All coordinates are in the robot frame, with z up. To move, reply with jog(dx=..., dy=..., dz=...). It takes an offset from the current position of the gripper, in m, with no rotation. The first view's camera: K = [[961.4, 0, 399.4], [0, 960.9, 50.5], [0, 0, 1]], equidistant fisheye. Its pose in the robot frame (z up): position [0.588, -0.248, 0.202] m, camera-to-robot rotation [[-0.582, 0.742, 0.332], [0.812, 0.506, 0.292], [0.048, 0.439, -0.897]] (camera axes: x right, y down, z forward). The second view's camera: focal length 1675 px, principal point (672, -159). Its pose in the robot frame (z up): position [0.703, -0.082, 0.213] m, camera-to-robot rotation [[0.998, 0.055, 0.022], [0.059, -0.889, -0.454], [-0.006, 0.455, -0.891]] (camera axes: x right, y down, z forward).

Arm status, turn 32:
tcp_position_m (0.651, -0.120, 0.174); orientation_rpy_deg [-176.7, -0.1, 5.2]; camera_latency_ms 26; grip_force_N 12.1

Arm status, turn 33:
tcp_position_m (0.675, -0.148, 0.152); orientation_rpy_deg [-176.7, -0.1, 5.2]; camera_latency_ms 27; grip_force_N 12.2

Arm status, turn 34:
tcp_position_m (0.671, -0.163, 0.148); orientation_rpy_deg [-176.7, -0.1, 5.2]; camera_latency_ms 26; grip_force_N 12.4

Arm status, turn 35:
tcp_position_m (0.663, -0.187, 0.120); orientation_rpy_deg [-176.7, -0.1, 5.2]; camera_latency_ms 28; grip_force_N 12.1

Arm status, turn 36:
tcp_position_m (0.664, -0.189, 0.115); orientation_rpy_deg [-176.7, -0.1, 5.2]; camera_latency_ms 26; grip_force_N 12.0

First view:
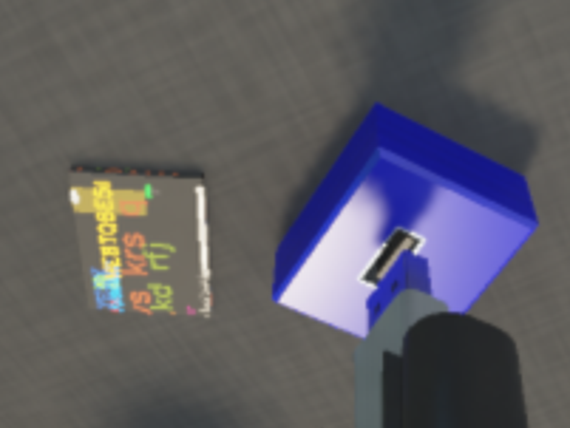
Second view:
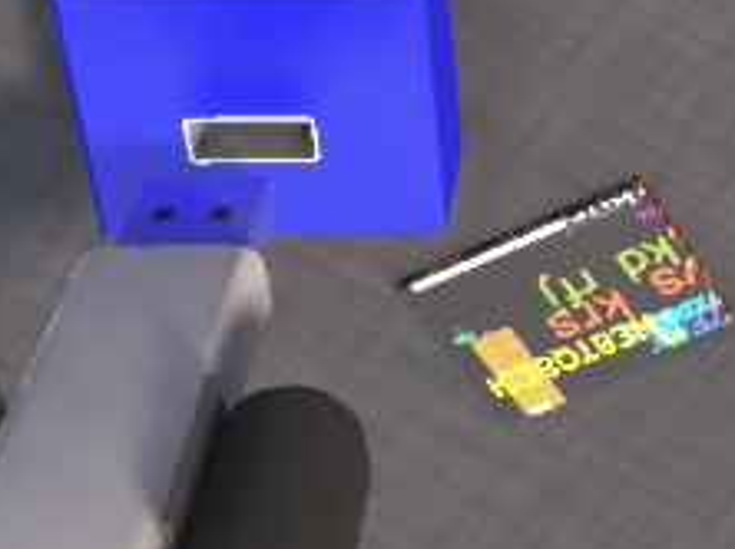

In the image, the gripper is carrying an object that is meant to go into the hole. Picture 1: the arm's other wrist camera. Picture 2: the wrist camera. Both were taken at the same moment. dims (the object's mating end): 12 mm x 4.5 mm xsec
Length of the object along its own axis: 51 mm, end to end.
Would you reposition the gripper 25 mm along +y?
jog(dx=0.000, dy=0.025, dz=0.000)

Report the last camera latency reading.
26 ms
